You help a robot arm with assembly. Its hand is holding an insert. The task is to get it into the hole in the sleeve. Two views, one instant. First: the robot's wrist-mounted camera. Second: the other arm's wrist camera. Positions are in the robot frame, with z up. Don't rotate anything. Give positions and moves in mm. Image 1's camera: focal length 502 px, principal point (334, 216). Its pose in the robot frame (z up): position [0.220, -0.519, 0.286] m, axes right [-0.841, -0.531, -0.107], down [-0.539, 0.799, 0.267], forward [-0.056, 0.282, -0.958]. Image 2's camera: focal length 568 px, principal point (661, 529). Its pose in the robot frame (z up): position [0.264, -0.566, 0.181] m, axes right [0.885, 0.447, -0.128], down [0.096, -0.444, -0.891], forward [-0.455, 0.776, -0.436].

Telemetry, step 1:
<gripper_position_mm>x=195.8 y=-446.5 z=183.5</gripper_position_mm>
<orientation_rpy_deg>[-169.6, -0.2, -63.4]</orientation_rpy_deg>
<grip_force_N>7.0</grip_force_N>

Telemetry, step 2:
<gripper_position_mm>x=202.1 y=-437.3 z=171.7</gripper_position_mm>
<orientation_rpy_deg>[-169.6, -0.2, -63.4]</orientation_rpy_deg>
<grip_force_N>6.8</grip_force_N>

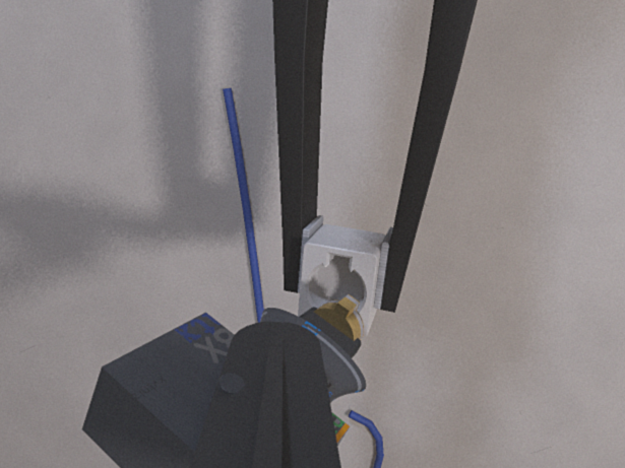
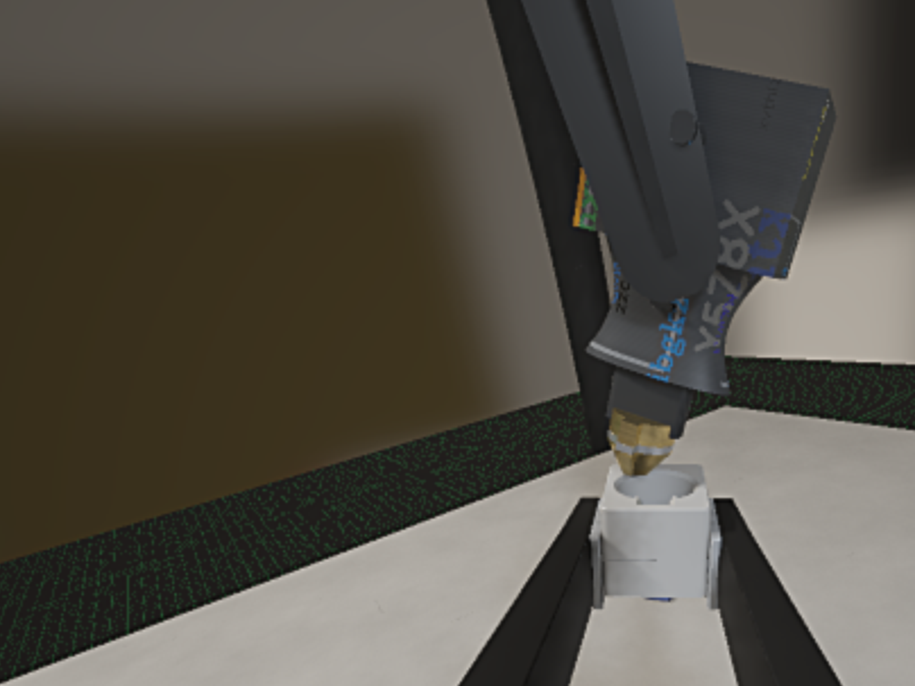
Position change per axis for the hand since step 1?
x=6.3 y=9.2 z=-11.8
